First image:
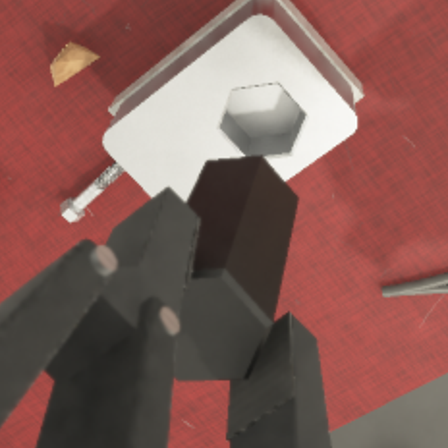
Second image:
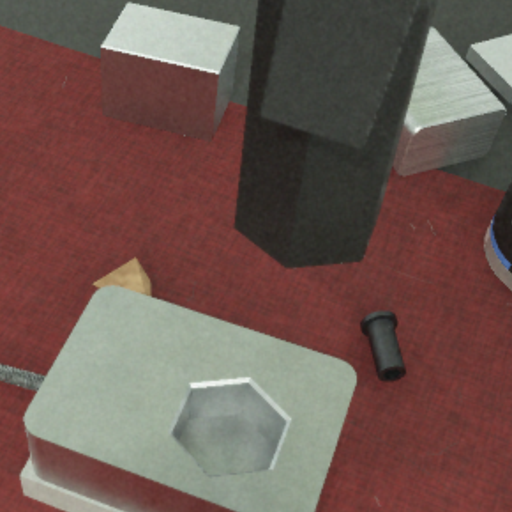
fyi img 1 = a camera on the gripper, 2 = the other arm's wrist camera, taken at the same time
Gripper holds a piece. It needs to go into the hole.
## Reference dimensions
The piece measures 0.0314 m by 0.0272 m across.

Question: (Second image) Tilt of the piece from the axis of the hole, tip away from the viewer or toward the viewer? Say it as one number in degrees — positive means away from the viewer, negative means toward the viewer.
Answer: -5

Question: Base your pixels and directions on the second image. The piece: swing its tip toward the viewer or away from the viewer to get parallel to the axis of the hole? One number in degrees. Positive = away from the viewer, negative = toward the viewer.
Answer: +5

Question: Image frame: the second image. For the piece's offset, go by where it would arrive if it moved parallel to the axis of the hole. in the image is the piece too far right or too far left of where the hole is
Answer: too far right

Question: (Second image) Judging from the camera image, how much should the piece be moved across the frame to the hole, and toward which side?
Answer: 7.1 mm toward the left

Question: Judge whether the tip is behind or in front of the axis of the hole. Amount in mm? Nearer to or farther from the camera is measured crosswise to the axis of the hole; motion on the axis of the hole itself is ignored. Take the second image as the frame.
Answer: behind, 8.4 mm

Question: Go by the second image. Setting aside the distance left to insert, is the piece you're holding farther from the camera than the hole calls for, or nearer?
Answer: Farther
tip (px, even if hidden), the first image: [243, 200]
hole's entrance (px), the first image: [262, 122]
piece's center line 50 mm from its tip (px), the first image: [203, 318]
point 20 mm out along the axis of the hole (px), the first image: [259, 148]
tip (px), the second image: [306, 225]
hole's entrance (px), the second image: [229, 425]
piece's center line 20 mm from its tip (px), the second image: [321, 144]
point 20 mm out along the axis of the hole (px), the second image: [238, 385]
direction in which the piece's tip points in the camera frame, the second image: [0.00, 0.63, 0.78]
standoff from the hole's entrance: 70.8 mm
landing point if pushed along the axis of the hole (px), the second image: [260, 406]
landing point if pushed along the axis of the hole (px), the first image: [258, 95]

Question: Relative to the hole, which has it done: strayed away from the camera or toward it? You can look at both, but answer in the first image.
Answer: toward
